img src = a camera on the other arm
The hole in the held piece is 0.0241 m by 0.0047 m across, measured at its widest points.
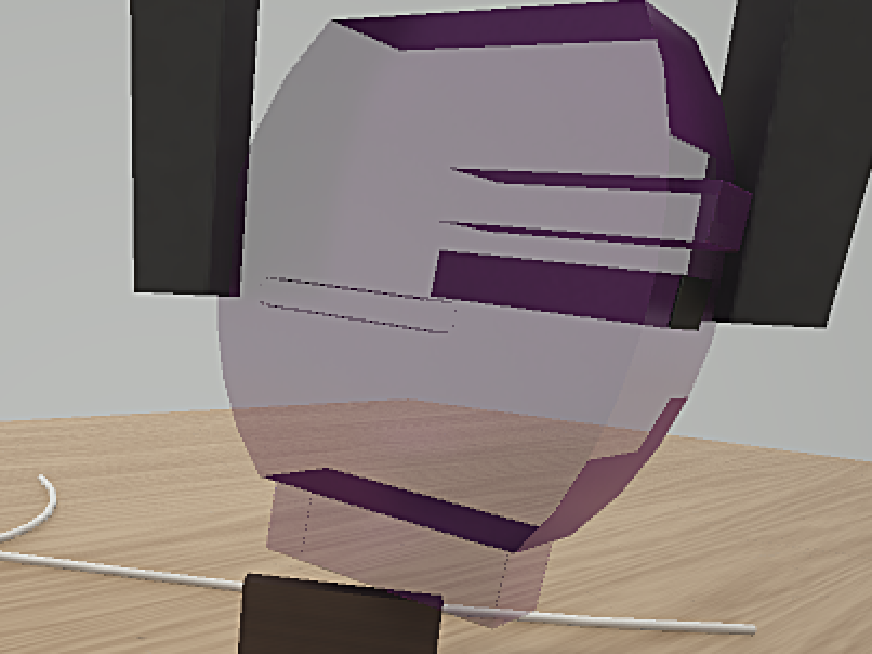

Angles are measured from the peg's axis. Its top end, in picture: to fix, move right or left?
left

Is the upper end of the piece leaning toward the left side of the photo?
No

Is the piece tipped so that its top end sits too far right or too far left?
right

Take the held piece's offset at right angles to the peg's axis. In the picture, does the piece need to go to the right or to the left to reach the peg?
It needs to go to the left.

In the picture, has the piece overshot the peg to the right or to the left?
It has overshot to the right.
